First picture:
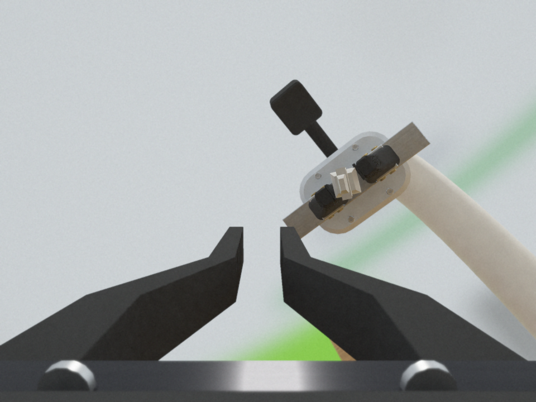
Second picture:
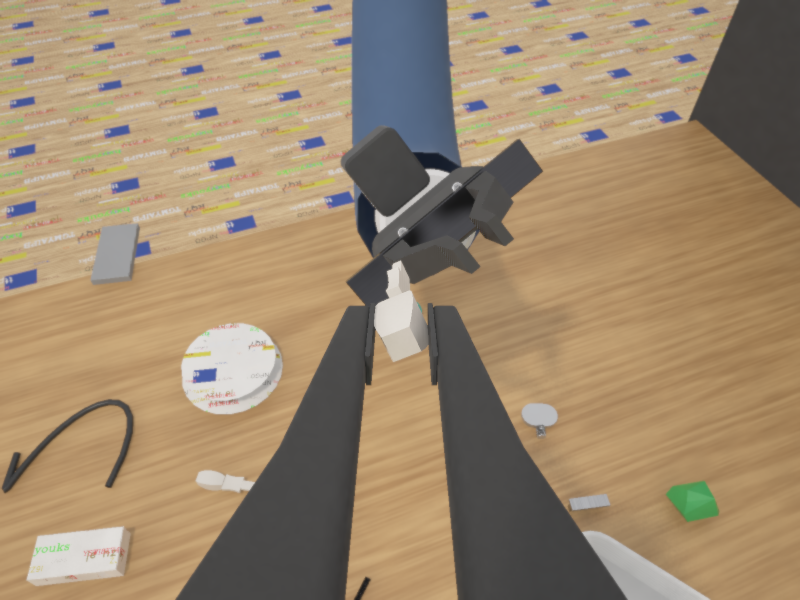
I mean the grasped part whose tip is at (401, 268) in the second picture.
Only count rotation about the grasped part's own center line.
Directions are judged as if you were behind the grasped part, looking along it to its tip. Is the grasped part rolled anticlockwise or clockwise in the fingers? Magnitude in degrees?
24° anticlockwise

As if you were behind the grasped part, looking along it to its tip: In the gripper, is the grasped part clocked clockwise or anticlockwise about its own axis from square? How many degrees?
24° anticlockwise

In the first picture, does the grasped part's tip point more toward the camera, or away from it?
Toward
